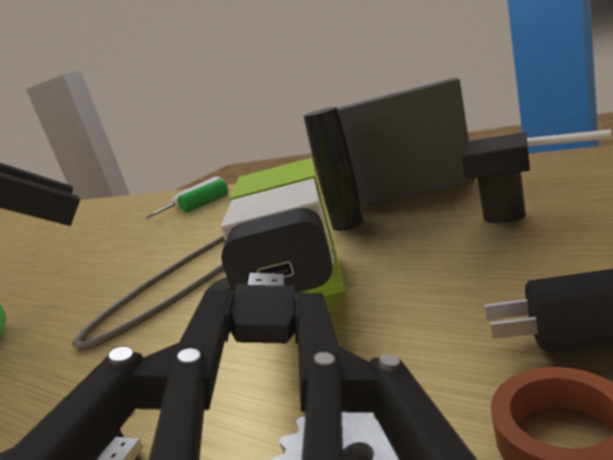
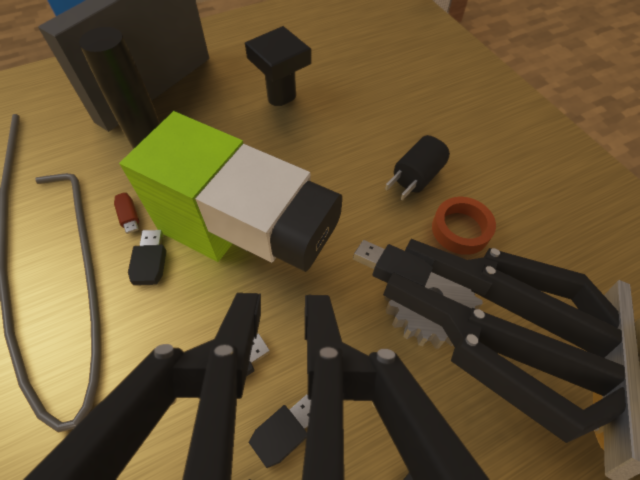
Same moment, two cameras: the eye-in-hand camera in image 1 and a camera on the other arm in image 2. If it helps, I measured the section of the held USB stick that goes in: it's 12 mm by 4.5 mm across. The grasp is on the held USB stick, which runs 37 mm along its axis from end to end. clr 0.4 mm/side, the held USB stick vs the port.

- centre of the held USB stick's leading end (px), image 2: [357, 249]
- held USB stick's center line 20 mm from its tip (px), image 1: [264, 306]
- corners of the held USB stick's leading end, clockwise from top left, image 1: [249, 272], [284, 273], [283, 285], [249, 284]

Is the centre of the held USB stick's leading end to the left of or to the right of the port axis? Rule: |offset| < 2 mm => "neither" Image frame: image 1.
left

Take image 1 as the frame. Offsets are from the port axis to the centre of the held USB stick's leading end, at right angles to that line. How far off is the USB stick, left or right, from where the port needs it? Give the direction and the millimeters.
3 mm left
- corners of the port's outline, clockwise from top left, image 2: [327, 227], [327, 232], [316, 250], [316, 245]
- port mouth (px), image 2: [322, 238]
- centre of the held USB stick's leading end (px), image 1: [266, 279]
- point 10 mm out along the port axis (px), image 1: [274, 283]
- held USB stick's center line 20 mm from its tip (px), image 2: [395, 266]
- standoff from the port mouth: 20 mm
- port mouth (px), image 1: [275, 272]
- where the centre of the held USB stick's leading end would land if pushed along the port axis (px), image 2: [321, 232]
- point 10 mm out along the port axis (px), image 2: [339, 246]

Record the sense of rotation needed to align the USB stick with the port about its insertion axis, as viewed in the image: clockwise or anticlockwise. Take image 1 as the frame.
anticlockwise

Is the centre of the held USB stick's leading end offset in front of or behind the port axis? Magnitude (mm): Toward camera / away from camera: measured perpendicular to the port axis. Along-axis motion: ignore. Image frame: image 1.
in front, 6 mm

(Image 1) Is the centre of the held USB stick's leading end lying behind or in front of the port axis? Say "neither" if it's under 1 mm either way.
in front
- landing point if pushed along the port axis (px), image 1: [269, 257]
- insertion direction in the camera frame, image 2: [-0.88, -0.41, 0.24]
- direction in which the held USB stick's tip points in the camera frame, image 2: [-0.88, -0.40, 0.24]

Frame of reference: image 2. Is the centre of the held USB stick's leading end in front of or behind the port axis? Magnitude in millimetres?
in front, 6 mm

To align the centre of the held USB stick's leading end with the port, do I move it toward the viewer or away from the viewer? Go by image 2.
away
